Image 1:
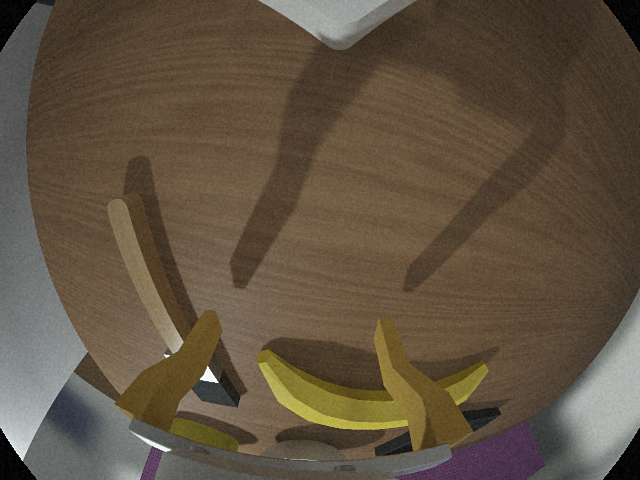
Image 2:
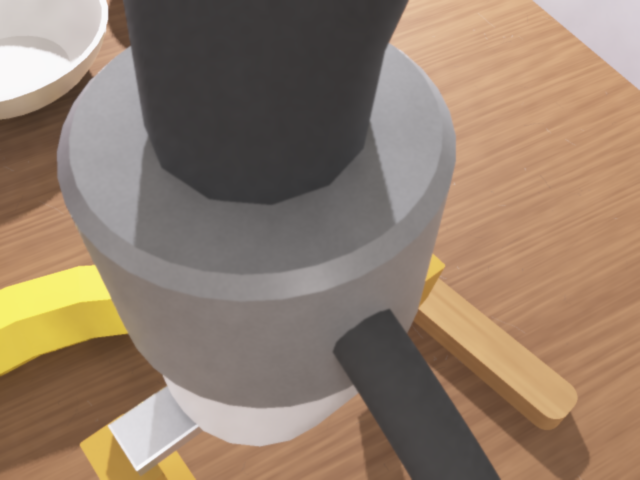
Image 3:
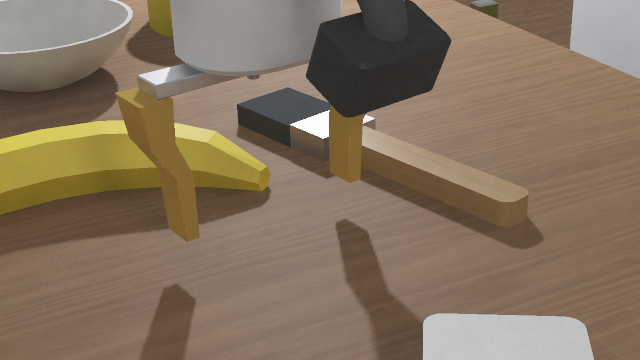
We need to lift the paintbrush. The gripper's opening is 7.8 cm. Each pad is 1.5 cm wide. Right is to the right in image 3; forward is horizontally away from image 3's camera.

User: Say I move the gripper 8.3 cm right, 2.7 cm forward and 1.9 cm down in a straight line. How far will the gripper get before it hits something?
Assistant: About 3.3 cm
